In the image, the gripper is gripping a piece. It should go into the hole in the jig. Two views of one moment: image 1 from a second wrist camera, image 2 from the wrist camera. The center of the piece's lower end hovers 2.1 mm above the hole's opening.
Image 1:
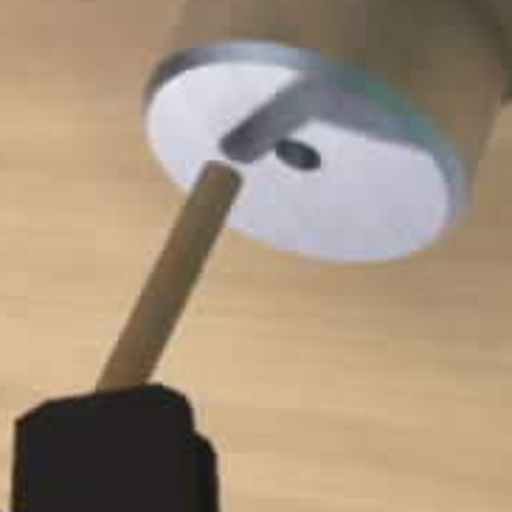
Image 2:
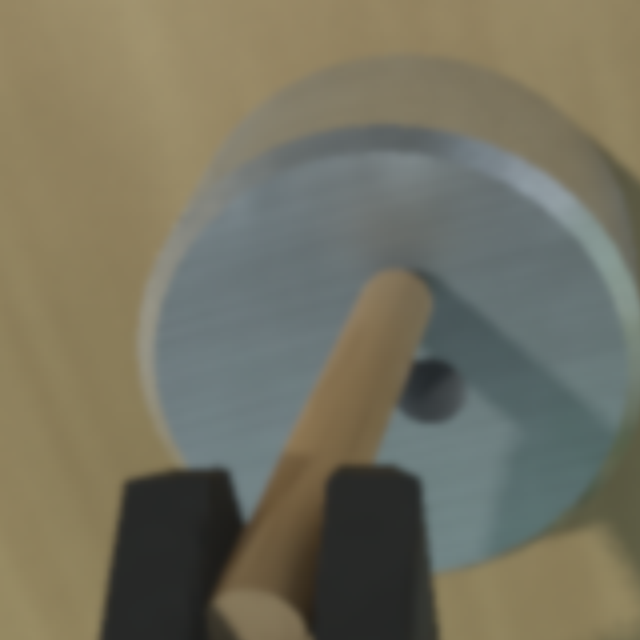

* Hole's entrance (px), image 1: [297, 155]
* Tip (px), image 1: [223, 173]
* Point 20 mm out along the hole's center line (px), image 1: [218, 343]
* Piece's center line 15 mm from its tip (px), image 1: [156, 313]
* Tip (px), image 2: [396, 303]
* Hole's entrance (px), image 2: [429, 391]
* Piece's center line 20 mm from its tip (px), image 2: [326, 462]
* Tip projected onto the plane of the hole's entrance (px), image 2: [399, 288]
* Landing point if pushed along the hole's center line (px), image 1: [231, 155]

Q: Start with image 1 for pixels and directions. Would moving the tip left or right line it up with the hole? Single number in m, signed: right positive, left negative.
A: 0.005

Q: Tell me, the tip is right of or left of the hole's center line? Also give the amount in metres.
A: 0.005 m left

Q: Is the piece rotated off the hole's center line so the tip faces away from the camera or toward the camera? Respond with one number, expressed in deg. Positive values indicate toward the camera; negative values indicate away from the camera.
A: 6

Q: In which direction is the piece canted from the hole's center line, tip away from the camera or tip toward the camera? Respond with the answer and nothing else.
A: Toward

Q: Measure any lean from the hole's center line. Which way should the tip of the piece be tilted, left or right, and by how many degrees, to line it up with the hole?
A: Left, 2 degrees

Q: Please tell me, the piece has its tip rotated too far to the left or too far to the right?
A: Too far to the right.

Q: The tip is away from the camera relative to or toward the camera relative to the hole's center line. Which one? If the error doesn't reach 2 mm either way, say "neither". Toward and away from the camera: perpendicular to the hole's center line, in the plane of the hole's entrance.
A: Away

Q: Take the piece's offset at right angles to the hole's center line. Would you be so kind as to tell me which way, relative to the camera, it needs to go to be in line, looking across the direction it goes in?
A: Toward the camera

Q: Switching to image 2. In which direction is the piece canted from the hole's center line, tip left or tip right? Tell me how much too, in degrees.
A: 5 degrees right

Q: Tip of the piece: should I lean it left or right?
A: Left.

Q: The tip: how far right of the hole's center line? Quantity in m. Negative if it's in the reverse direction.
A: -0.003

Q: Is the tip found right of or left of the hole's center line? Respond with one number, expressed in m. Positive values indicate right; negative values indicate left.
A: -0.003
